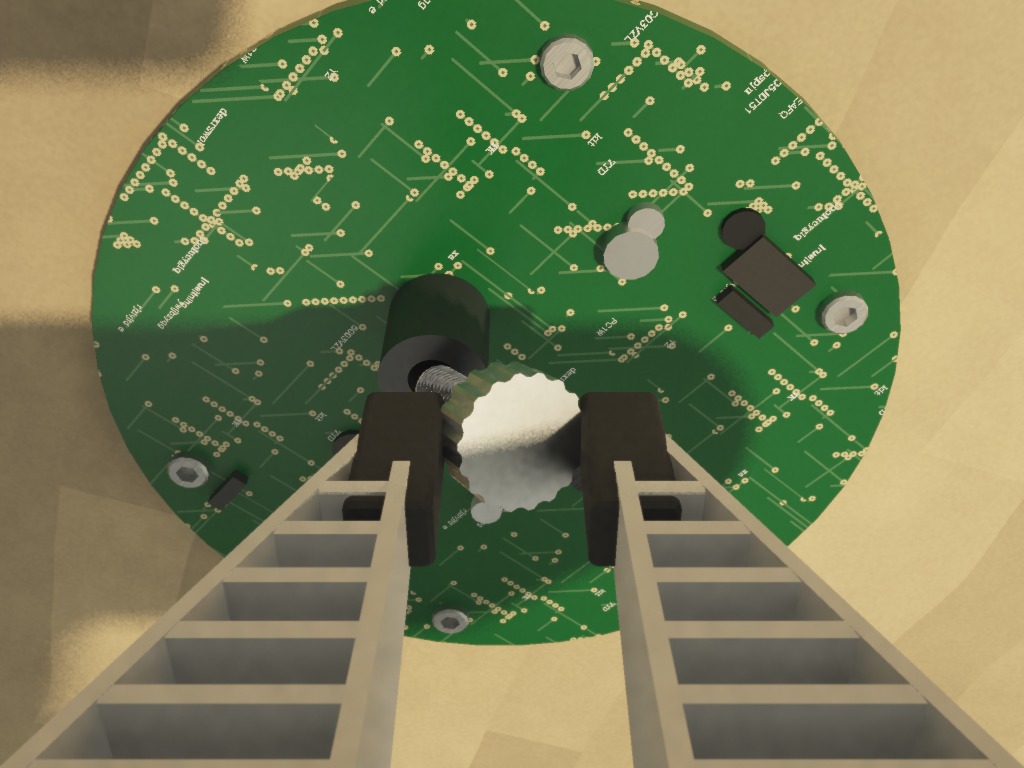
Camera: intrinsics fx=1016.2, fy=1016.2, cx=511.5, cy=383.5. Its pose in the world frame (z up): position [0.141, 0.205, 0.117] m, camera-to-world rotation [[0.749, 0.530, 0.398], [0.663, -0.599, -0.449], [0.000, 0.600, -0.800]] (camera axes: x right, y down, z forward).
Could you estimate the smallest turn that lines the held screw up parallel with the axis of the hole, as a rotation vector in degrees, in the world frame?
[33, -4, 0]

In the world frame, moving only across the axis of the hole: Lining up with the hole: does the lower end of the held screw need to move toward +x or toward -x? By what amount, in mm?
-x, 0.5 mm

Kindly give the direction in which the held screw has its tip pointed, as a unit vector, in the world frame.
[-0.07, -0.54, -0.84]

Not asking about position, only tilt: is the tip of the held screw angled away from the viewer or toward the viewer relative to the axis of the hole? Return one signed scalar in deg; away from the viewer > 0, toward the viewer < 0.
+26

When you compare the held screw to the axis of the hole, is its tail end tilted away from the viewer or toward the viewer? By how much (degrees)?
Toward, 26 degrees

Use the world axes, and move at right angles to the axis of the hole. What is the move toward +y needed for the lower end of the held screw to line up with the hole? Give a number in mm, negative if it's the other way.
-0.4

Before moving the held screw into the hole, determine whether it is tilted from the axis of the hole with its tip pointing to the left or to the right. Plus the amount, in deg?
Left, 21 degrees

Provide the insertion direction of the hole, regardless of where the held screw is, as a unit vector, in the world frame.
[0.00, 0.00, -1.00]

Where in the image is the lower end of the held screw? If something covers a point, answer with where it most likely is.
x=437, y=388

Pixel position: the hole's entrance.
x=432, y=380

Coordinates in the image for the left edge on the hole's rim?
x=407, y=377

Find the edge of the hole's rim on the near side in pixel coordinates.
x=435, y=360

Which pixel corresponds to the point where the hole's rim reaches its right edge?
x=458, y=383

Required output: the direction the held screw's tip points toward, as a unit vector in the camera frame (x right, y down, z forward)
[-0.41, -0.22, 0.88]

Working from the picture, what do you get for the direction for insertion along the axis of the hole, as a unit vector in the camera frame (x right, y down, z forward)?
[0.00, -0.60, 0.80]

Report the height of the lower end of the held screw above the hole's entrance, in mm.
1.6 mm

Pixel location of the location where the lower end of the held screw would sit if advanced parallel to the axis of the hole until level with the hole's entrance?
x=438, y=380

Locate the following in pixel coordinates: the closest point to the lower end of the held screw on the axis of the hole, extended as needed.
x=432, y=388

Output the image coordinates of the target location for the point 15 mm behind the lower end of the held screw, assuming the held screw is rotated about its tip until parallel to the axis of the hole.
x=429, y=471

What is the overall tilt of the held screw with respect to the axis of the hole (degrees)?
33 degrees
